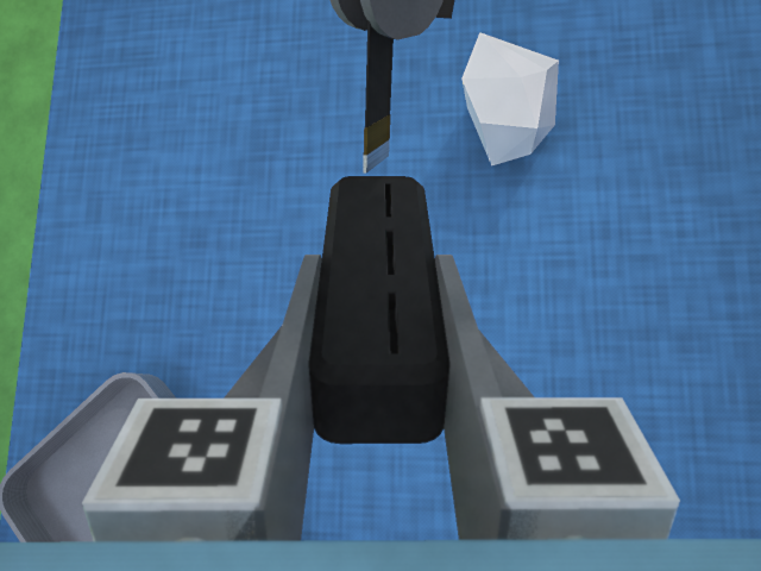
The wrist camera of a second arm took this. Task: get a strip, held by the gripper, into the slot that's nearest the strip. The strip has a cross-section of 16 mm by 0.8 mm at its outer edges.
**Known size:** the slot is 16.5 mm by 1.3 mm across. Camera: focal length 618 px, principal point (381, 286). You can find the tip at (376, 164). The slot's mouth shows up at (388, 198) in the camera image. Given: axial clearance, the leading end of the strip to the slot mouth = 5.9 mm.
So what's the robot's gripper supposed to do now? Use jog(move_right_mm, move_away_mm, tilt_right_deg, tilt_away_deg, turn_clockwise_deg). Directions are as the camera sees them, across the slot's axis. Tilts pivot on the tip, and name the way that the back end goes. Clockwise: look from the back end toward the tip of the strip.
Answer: jog(2.8, -5.9, -2, -9, -19)
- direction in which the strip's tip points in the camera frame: [-0.04, 0.89, 0.45]
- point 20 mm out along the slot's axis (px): (389, 113)
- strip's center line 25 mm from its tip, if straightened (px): (376, 52)
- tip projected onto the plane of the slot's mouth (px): (376, 187)
